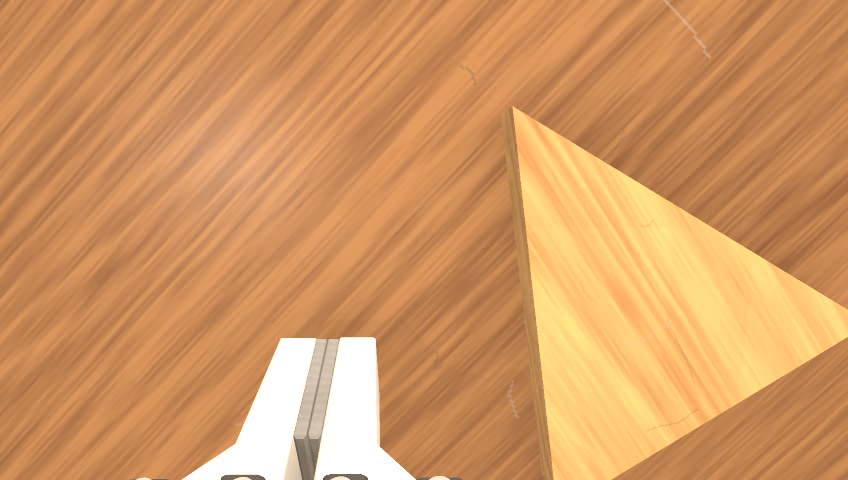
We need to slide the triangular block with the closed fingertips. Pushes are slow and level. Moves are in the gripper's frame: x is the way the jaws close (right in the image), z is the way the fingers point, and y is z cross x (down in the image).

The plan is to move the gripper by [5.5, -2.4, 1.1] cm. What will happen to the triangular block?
It slides, and turns clockwise by about 15° (seen from above).

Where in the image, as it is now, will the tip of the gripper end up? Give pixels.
[587, 247]

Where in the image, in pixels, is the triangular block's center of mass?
[633, 311]

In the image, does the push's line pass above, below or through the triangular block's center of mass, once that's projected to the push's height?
Above it

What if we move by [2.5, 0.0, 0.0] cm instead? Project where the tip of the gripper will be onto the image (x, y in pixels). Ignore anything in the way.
[446, 366]
